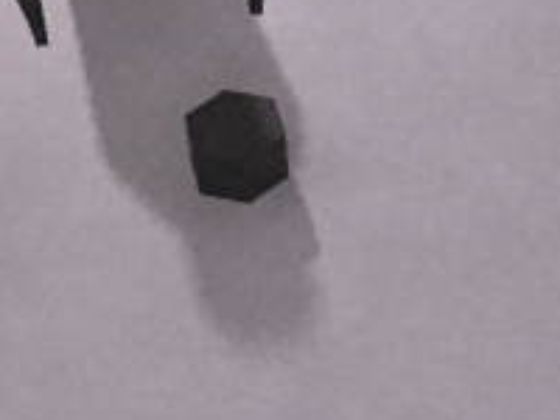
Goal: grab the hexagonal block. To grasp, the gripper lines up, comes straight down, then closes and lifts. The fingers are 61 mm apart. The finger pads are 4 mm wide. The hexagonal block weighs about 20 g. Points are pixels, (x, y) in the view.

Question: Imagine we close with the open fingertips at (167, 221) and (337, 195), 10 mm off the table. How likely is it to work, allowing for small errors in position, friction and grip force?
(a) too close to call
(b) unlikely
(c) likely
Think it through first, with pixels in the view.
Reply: Way in: clear.
Between the pads: nothing. They close 11 mm to the side of it.
Answer: b
